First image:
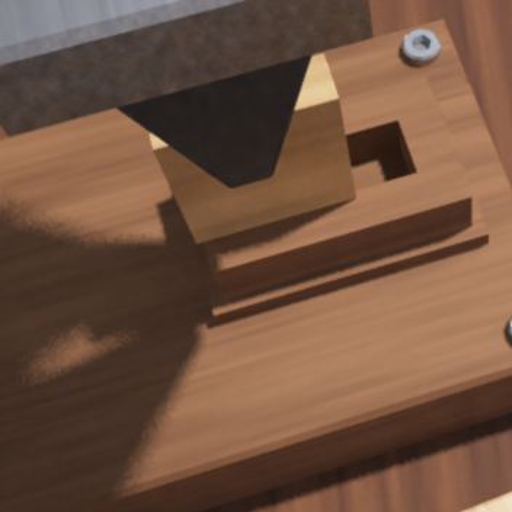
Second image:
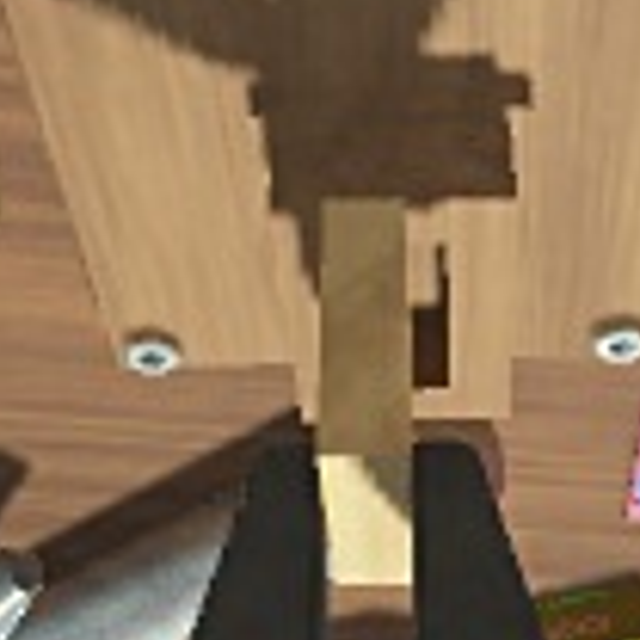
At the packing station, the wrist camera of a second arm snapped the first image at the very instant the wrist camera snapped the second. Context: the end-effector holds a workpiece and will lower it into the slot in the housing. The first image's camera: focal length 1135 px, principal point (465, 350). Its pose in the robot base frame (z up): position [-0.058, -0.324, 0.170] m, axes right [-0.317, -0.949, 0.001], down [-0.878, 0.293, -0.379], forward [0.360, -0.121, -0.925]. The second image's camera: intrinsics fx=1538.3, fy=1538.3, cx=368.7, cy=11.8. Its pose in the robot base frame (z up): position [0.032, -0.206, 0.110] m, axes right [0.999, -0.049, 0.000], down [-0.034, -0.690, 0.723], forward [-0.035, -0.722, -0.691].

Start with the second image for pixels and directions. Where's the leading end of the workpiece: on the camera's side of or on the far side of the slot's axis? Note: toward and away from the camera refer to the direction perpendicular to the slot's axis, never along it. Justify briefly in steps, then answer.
The second image: leading end at (370, 274), slot at (399, 321)
The first image: leading end at (271, 200), slot at (322, 170)
Let g be the gap along the axis, d the offset away from the second image's camera, and s the offset to the right in the second image
s ≈ -2.8 mm
In the second image it looks -4.2 mm out along the axis: 0.84 g + 0.54 d + 0.01 s = -4.2
In the first image it looks -8.0 mm across the axis (right is positive): 1.0 d - 0.05 s = -8.0
Solving: g = 0.3 mm, d = -8.1 mm
=> Camera's side
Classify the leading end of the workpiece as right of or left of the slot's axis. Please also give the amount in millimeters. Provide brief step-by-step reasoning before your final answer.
Leading end at (370, 274), slot at (399, 321)
Gap along the axis ≈ 0.1 mm
Pushed straight in, it lands at (370, 273)
Its miss has a component of 29.5 px left
Scale that way ≈ 10.71 px/mm
Offset = 29.5 / 10.71 = 2.8 mm
=> Left, 2.8 mm
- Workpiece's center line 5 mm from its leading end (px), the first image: (265, 181)
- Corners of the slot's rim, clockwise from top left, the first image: (228, 167), (398, 120), (417, 172), (244, 222)
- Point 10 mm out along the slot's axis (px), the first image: (314, 131)
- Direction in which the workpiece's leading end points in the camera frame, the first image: [0.00, 0.38, 0.93]
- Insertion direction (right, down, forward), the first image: [0.00, 0.38, 0.93]
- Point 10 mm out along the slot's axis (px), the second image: (401, 416)
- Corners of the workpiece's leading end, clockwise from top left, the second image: (323, 199), (403, 197), (411, 341), (340, 342)
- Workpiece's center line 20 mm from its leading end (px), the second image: (370, 478)
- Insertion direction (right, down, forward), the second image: [0.00, -0.72, 0.69]
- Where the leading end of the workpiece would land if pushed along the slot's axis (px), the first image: (271, 200)
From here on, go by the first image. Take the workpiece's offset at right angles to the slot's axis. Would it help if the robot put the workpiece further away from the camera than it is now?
Yes
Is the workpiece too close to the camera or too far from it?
Too close
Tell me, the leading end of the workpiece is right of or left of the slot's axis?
Left
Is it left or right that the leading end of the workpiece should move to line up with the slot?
Right
